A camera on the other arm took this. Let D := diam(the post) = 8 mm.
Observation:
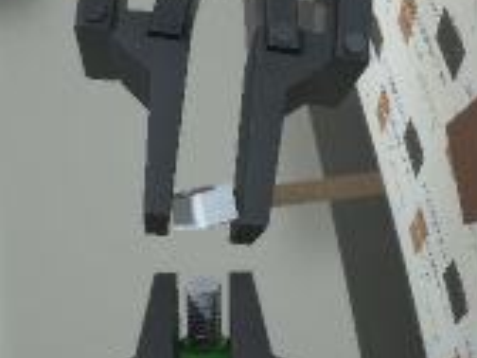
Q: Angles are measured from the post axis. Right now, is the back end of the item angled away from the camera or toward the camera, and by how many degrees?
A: Away from the camera, 11 degrees
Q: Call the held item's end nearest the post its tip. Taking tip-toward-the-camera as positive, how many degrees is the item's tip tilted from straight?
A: 11 degrees
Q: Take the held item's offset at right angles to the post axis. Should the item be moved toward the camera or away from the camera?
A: away from the camera
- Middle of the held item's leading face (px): (207, 222)
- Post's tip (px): (203, 283)
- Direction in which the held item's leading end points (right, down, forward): [0.20, 0.98, 0.03]
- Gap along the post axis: 15.4 mm
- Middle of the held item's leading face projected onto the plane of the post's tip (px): (208, 289)
